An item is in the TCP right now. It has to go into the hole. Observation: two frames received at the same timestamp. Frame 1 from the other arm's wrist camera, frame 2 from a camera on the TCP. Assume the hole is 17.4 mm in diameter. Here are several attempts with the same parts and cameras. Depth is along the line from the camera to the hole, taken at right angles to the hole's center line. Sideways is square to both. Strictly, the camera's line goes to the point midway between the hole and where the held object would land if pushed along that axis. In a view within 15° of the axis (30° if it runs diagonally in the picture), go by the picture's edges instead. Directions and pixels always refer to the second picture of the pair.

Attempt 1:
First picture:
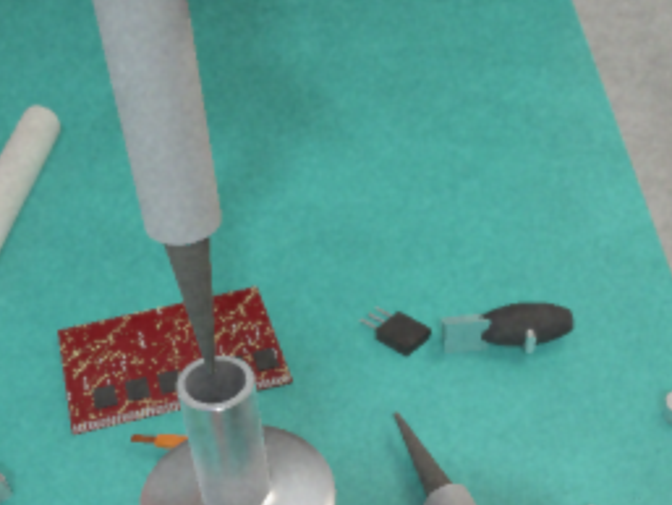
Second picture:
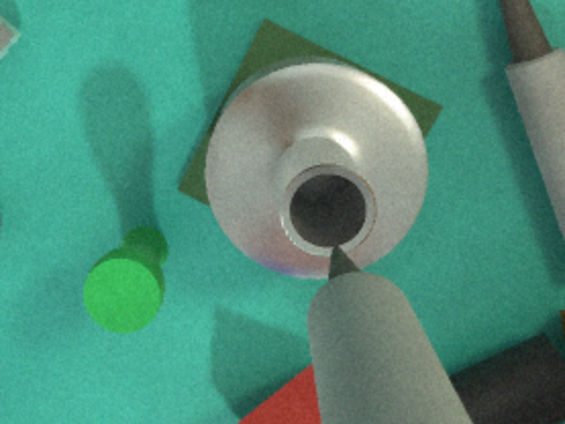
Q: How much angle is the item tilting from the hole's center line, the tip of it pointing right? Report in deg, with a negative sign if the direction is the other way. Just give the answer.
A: 0
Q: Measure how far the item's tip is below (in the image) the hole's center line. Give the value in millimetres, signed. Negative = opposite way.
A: 7
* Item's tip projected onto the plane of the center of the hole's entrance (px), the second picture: (332, 240)

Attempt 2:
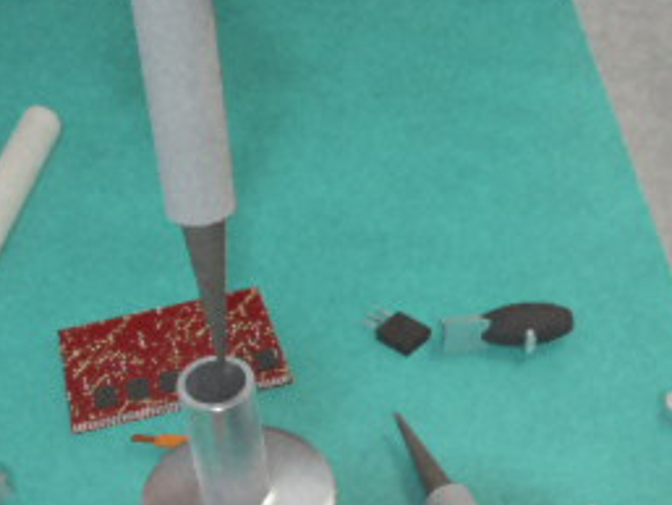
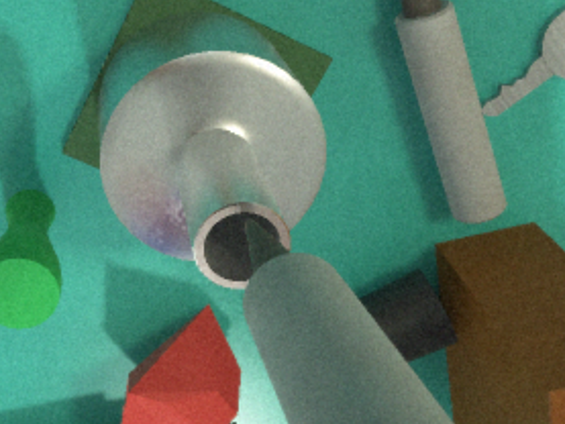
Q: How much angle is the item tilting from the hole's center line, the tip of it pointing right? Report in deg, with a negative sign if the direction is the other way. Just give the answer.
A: -3
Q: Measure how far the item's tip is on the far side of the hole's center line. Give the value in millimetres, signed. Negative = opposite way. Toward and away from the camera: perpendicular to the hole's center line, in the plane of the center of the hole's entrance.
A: -5
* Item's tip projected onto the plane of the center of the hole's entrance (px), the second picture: (249, 222)

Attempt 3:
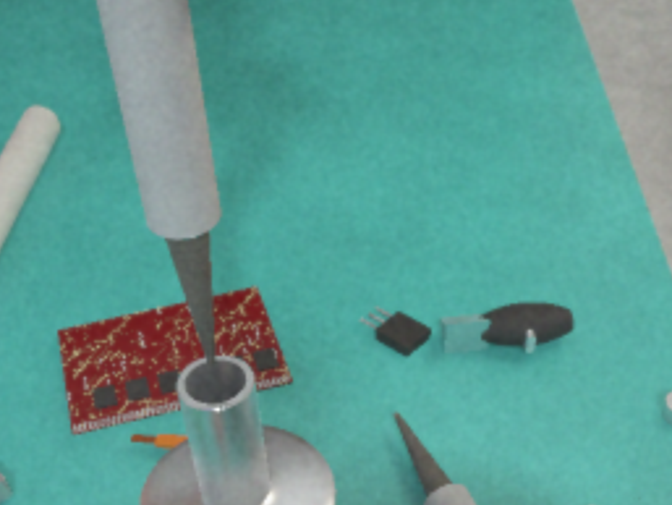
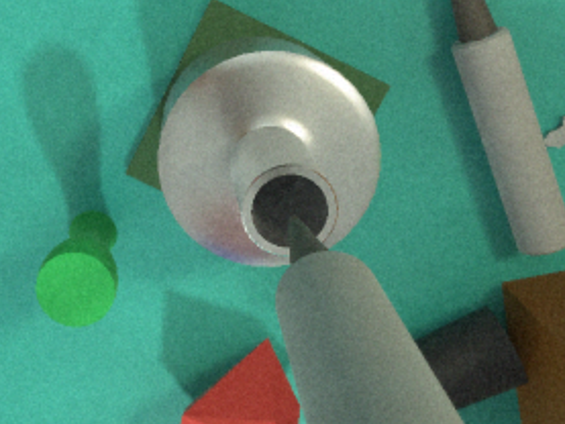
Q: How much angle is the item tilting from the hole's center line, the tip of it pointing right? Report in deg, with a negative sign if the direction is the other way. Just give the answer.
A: 0
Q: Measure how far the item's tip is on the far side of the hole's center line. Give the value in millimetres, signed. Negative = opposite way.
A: 0
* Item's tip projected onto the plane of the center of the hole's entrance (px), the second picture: (289, 211)

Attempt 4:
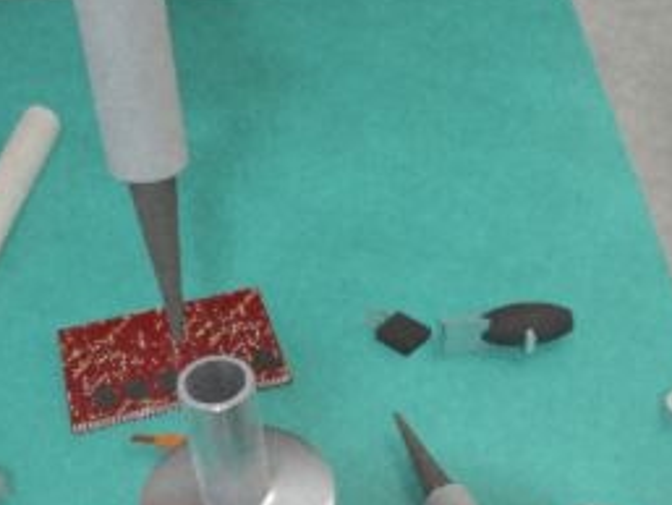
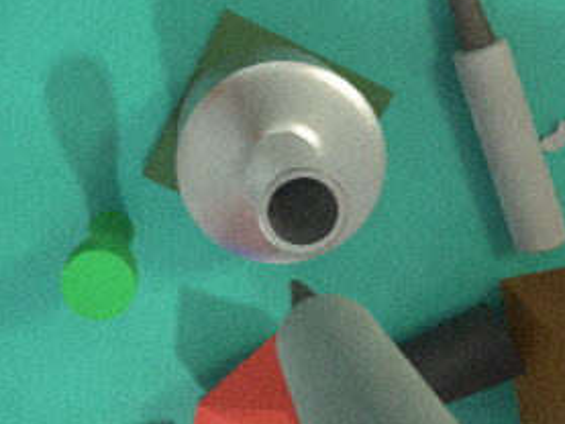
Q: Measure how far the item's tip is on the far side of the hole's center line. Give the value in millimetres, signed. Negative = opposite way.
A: 7
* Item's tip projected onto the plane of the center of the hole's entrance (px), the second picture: (283, 250)
